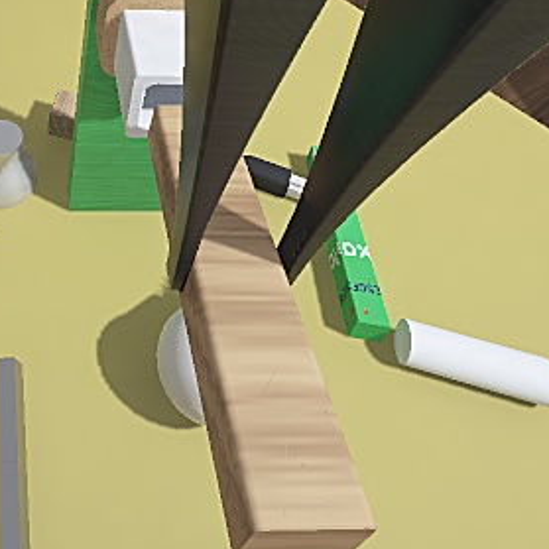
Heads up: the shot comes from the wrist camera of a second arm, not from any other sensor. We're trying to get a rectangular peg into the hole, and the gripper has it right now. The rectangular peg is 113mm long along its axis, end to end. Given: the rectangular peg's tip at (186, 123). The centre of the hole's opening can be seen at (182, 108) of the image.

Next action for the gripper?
It's lined up and straight, so guide it straight in.
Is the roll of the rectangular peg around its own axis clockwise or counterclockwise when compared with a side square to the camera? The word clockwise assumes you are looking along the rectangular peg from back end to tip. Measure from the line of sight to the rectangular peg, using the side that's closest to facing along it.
clockwise
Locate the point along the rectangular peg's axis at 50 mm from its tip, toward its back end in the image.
(222, 253)
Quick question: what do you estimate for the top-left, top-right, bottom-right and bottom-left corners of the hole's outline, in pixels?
(146, 85), (228, 87), (216, 129), (138, 128)
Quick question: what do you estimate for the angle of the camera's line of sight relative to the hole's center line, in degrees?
47 deg
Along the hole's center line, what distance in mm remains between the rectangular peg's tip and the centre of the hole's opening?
8.2 mm
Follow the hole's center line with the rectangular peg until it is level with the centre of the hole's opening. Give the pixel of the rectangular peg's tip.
(181, 106)
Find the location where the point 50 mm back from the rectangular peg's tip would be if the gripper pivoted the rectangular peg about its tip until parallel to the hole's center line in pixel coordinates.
(222, 253)
